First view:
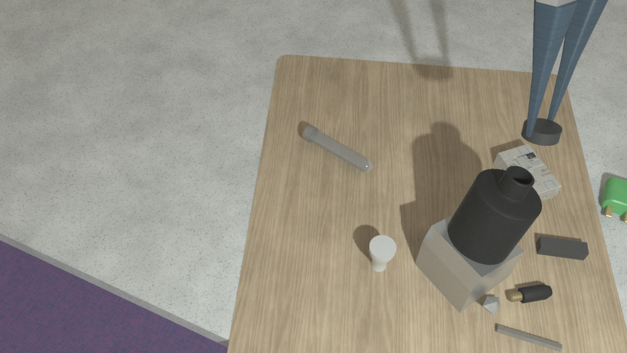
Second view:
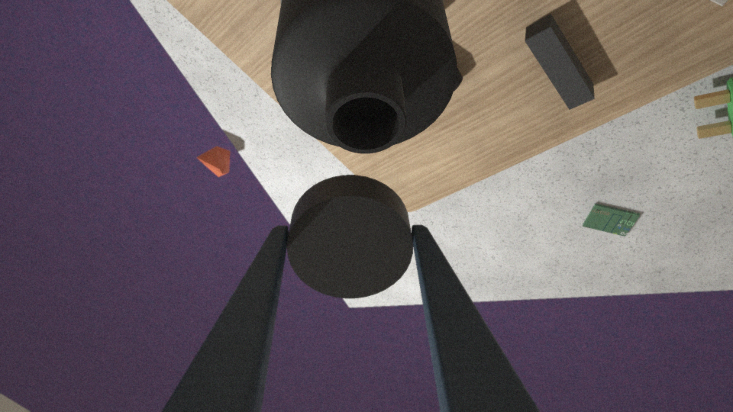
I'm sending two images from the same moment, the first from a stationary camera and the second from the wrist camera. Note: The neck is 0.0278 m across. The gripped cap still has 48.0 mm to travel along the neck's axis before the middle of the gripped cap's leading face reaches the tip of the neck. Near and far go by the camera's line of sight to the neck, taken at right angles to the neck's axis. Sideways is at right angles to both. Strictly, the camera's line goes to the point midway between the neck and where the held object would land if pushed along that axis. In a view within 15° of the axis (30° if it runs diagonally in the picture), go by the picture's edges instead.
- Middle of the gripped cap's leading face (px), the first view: (539, 137)
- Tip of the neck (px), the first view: (520, 175)
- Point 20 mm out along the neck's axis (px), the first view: (531, 160)
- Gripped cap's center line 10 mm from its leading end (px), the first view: (542, 127)
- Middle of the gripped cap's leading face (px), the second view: (350, 226)
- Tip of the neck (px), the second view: (365, 124)
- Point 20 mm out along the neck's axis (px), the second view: (367, 165)
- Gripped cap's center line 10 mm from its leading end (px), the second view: (350, 247)
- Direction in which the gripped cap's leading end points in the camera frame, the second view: [-0.03, -0.52, 0.85]
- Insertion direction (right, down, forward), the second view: [-0.02, -0.74, 0.67]
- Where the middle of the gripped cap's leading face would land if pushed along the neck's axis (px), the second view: (349, 115)
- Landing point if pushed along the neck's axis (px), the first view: (514, 174)

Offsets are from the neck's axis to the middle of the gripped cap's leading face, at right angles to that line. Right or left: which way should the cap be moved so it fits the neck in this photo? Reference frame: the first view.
right

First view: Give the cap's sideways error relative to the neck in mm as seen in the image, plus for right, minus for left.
-5.0 mm

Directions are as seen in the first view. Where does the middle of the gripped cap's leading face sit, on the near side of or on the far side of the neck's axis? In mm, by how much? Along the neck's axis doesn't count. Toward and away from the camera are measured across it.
4.3 mm to the near side

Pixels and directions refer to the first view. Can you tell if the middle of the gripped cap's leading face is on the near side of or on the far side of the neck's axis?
Near side

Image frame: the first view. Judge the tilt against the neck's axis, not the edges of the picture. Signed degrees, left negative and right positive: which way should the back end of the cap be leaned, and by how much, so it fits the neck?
+16°

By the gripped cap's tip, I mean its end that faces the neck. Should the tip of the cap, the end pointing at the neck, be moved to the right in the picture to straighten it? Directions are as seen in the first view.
No

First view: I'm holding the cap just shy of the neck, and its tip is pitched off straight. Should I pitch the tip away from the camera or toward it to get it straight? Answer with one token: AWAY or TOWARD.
AWAY

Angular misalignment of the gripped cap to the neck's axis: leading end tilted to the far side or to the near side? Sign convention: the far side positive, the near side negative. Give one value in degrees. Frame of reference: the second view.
17

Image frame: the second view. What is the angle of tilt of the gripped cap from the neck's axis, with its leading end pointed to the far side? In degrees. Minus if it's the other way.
17

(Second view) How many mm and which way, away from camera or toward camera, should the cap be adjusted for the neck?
4.0 mm away from the camera.
